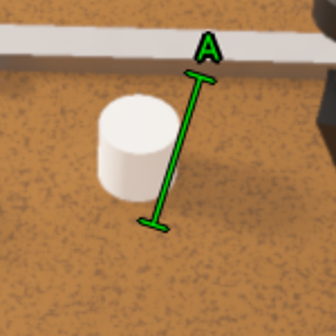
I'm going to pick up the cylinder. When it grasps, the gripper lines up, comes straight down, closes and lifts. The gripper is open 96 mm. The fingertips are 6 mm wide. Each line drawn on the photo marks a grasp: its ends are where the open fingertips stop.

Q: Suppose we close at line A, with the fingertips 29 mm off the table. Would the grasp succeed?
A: No.
